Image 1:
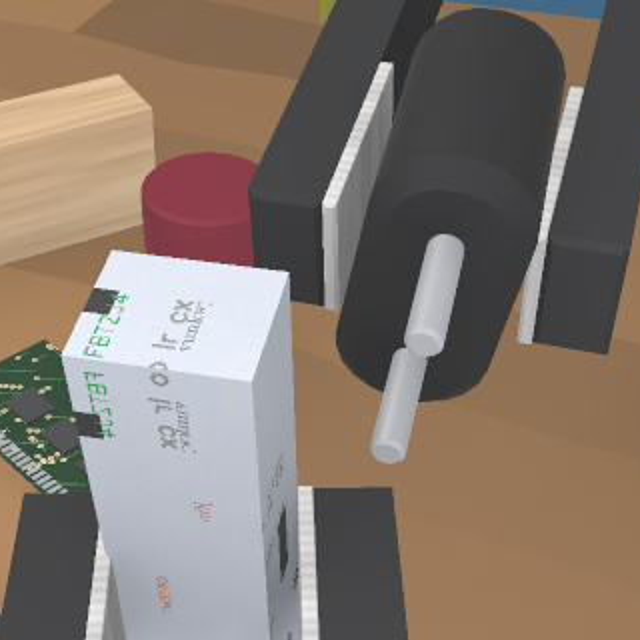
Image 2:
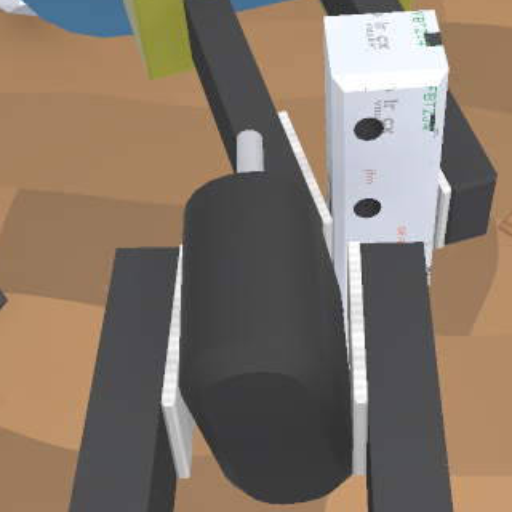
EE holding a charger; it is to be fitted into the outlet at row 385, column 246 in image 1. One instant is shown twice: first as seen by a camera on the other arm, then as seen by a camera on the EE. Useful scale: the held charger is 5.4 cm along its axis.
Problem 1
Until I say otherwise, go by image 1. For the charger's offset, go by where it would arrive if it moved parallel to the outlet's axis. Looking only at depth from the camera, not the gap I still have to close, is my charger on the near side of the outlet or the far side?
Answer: It's on the near side.

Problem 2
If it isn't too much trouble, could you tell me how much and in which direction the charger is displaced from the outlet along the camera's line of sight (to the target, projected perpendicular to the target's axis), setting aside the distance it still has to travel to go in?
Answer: 4.0 mm toward the camera

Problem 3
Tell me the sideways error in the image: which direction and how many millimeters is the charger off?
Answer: Right, 18.1 mm

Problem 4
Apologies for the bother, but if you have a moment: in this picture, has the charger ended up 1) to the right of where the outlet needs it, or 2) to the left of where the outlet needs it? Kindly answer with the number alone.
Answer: 1
